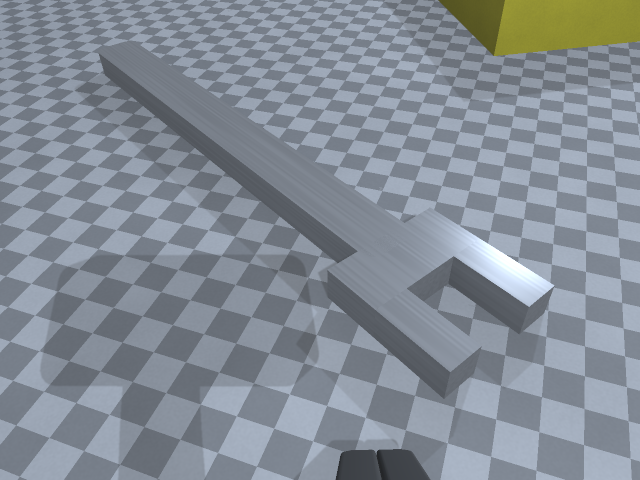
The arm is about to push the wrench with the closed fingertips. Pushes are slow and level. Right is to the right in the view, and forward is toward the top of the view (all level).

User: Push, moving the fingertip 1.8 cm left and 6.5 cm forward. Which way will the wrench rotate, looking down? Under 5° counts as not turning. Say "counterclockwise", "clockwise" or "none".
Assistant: none

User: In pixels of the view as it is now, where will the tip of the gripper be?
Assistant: (294, 238)
